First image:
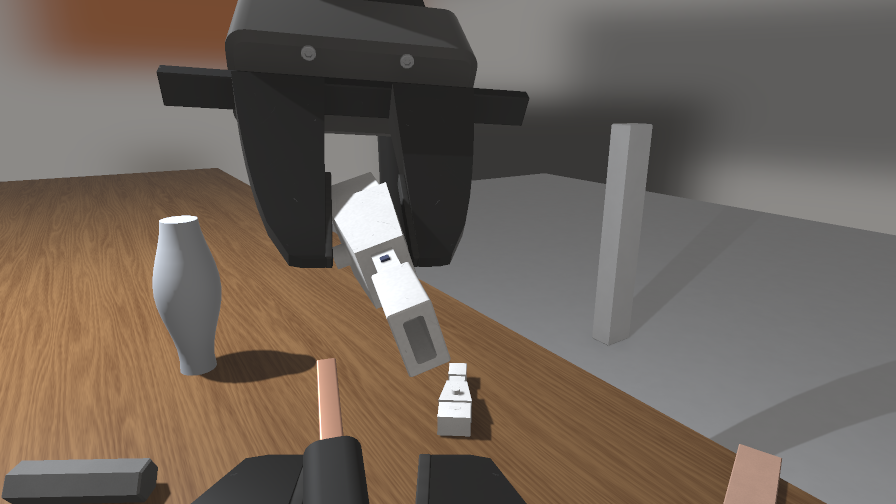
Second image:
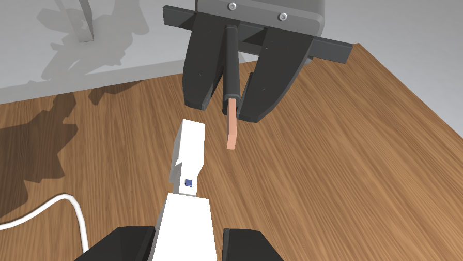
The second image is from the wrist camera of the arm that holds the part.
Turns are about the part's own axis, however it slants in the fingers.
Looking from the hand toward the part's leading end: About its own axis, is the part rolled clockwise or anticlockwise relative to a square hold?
clockwise
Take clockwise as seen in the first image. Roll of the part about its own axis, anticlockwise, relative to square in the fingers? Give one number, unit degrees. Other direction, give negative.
21
